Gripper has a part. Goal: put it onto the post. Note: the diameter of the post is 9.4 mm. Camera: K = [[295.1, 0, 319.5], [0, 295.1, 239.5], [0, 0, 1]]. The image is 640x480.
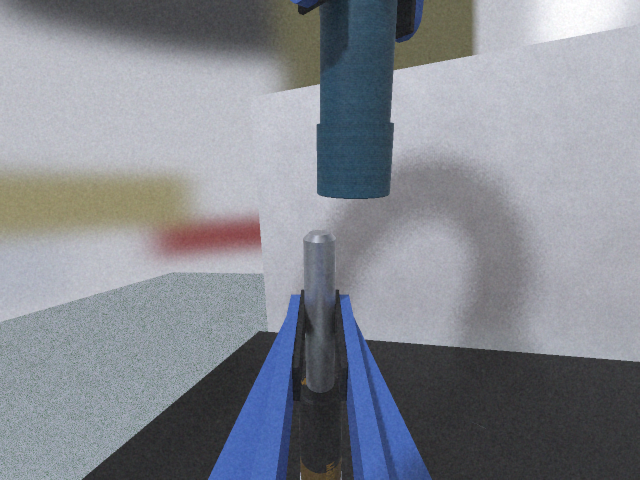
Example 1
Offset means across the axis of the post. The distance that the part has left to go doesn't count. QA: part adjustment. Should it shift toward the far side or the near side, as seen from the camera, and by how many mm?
Near side, 2.7 mm

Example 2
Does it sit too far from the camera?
Yes.

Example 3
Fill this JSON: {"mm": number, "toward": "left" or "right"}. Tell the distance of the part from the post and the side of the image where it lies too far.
{"mm": 9.3, "toward": "right"}

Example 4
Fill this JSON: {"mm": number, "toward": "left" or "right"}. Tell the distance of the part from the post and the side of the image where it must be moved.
{"mm": 9.3, "toward": "left"}

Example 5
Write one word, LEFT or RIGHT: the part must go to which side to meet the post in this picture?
LEFT
